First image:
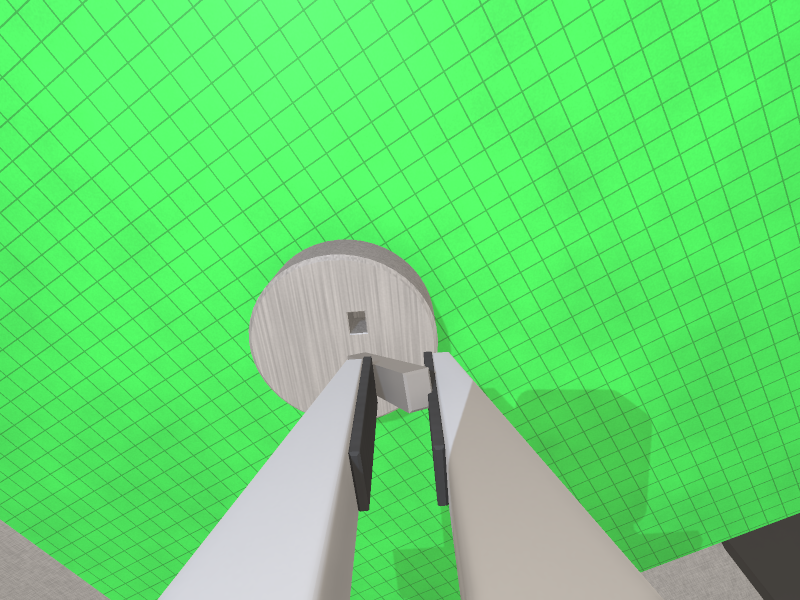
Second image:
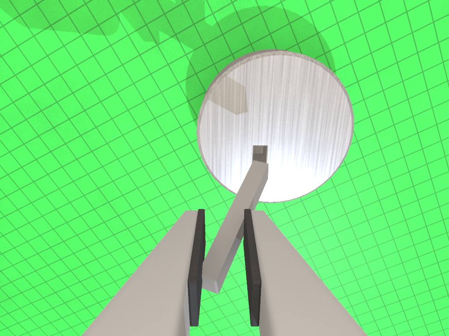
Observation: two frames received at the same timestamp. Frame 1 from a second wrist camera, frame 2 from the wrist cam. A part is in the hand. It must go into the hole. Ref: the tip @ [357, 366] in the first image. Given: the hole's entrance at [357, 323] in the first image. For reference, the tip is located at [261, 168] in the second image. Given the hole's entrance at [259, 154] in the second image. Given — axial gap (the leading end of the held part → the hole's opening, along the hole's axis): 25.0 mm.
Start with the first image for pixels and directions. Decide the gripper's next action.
Tilt the part's back end 15° to the left and 29° away from the viewer, pivoting on its tip. Shift the part 0.3 cm to the left and 0.3 cm toward the viewer. Then push it straight in.
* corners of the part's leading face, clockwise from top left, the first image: [348, 357], [363, 354], [367, 376], [352, 379]
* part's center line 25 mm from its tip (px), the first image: [382, 376]
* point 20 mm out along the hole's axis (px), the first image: [351, 349]
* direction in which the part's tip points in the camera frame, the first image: [-0.34, 0.05, 0.94]
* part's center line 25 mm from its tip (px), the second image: [238, 217]
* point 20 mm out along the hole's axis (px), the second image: [264, 171]
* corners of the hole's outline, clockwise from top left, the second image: [253, 146], [267, 146], [266, 163], [252, 163]
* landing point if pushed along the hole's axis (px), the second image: [255, 147]
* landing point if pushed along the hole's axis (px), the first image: [364, 330]
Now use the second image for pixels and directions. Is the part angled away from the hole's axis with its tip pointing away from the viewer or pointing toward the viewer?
toward
